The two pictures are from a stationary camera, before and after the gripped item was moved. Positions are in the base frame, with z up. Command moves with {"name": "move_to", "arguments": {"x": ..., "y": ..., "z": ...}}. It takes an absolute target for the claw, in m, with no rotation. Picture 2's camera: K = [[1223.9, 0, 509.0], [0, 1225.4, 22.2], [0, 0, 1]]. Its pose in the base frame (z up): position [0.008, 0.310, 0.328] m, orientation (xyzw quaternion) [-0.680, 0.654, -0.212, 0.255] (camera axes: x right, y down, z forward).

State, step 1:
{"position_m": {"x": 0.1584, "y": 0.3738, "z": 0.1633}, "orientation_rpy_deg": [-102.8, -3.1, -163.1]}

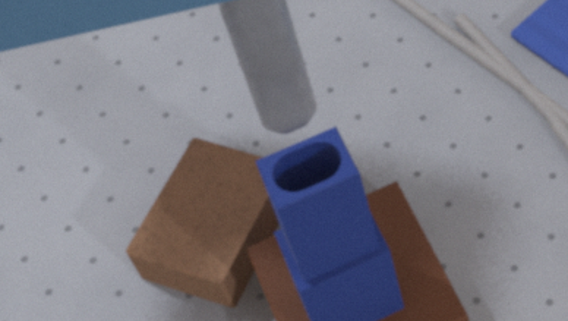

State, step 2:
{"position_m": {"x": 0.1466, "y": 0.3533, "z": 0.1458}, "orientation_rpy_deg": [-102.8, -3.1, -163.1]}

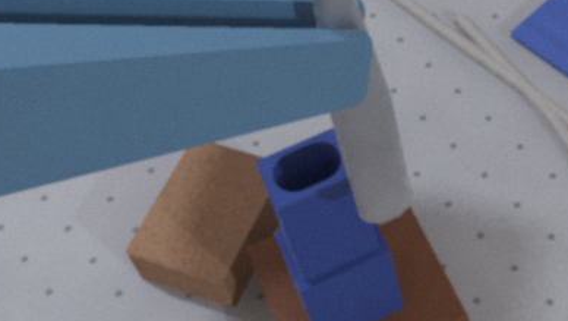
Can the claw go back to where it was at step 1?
{"name": "move_to", "arguments": {"x": 0.1584, "y": 0.3738, "z": 0.1633}}
